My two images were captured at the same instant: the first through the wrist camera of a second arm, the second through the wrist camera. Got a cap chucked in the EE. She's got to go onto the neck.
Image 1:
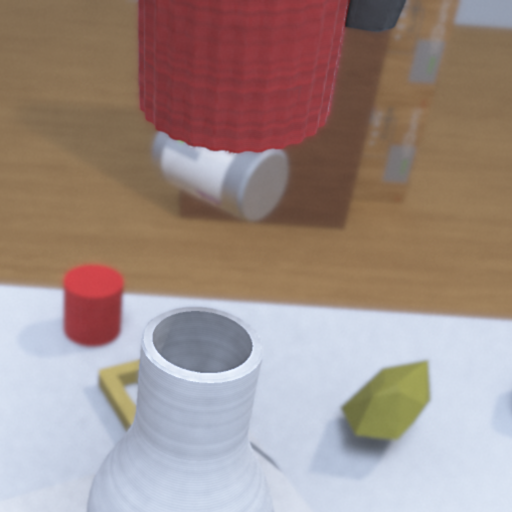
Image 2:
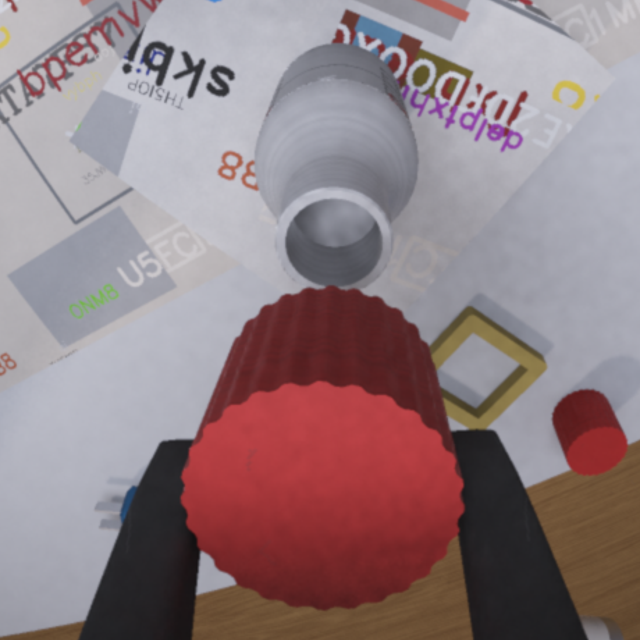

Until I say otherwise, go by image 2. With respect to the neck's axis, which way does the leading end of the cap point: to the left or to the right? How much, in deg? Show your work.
Leading end at (330, 385)
20 mm back along its center line: (324, 462)
If it were straight, that would be at (328, 486)
The difference has a component of 4.3 px to the left
At about 8.95 px/mm, that's 4.3 / 8.95 = 0.5 mm
Its rear end leans asin(0.5 / 20) = 1° that way, so its leading end points to the right
Answer: 1 deg right
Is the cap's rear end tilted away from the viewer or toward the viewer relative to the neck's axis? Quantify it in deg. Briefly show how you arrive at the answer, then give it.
If it were straight, the cap would be seen about 36° from end-on
It's seen about 26° from end-on
Its rear end leans 36 - 26 = 10° toward the viewer, so its leading end points away from the viewer
Answer: 10 deg toward
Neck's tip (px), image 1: (202, 340)
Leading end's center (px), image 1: (233, 100)
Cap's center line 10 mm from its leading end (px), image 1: (239, 37)
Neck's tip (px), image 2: (333, 244)
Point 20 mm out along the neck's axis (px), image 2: (332, 294)
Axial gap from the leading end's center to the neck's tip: 45.7 mm
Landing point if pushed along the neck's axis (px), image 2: (333, 244)
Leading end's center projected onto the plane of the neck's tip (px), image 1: (202, 340)
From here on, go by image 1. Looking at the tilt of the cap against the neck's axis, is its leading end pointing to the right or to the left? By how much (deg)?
2 deg right
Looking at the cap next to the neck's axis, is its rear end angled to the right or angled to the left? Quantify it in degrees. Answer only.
2 deg left
